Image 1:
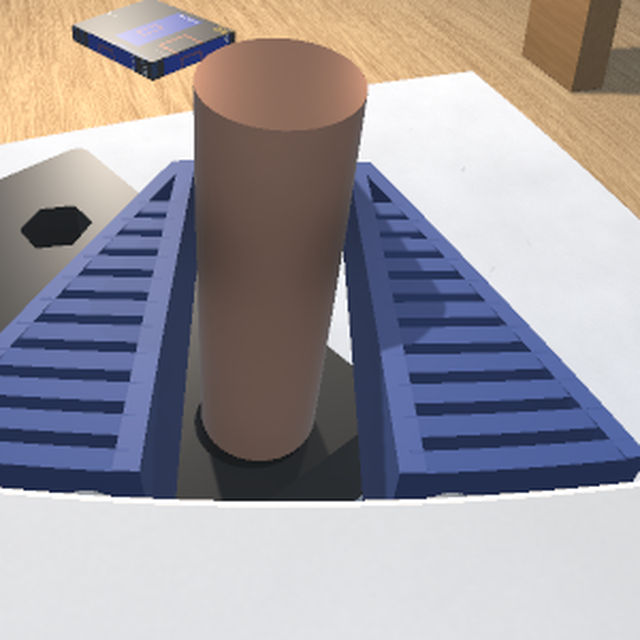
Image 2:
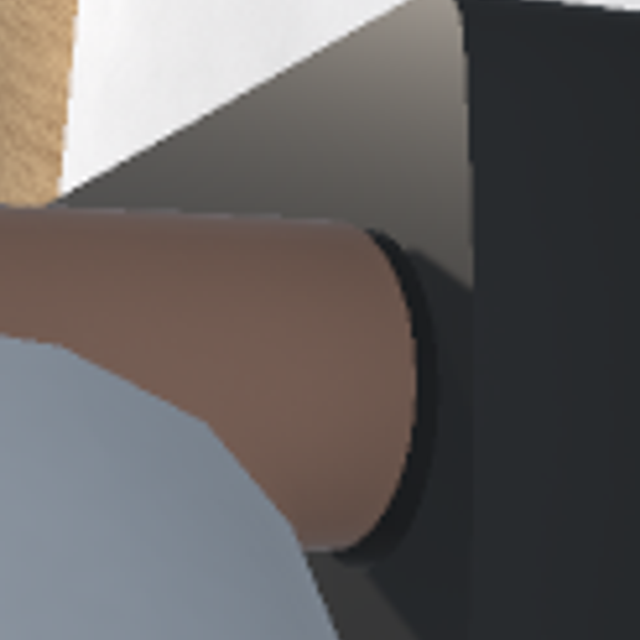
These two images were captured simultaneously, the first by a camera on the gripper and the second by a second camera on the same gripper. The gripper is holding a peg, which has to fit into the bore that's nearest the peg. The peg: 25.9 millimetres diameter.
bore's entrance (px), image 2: (360, 399)
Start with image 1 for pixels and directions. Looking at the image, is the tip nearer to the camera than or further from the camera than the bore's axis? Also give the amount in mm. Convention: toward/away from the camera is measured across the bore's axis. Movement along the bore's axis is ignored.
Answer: 0 mm
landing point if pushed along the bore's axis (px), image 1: (258, 420)
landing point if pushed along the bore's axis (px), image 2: (365, 386)
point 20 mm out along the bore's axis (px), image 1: (251, 364)
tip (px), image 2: (327, 385)
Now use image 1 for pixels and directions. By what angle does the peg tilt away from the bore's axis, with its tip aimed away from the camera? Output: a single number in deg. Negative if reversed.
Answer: 5
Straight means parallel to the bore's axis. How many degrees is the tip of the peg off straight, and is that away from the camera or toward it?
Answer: 5°, away from the camera
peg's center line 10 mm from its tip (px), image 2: (217, 383)
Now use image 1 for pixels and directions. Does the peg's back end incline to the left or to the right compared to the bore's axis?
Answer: right
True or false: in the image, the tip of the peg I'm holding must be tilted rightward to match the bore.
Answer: True
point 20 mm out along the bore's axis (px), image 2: (128, 392)
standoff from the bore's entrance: 3 mm
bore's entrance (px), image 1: (252, 420)
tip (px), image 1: (258, 412)
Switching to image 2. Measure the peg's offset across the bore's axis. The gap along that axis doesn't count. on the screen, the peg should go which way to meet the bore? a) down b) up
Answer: a
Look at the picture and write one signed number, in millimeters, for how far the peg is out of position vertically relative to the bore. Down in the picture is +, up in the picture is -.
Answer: -1 mm
